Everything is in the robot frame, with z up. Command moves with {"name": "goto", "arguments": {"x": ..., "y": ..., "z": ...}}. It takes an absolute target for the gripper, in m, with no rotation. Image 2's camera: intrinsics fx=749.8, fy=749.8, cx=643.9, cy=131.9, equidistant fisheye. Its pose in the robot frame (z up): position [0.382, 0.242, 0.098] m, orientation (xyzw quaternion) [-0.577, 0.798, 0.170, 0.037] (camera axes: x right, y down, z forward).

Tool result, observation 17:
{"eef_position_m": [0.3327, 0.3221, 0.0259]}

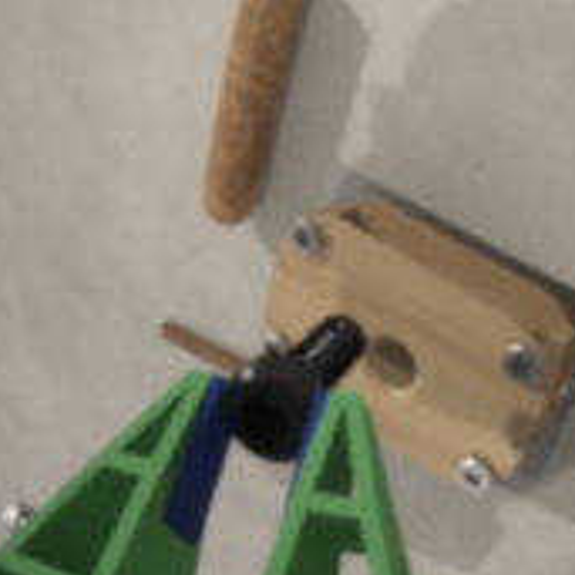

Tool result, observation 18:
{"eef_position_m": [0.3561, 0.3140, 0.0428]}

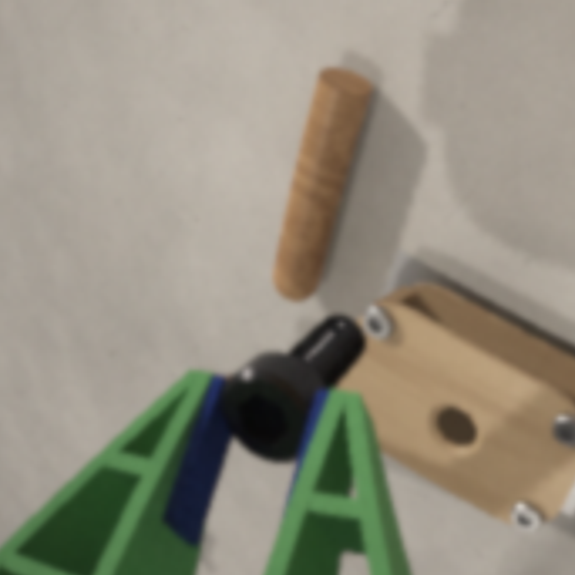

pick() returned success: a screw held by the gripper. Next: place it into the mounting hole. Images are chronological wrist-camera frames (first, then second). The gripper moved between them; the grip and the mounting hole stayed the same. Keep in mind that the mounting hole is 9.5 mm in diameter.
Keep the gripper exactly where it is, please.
{"name": "goto", "arguments": {"x": 0.3561, "y": 0.3140, "z": 0.0428}}
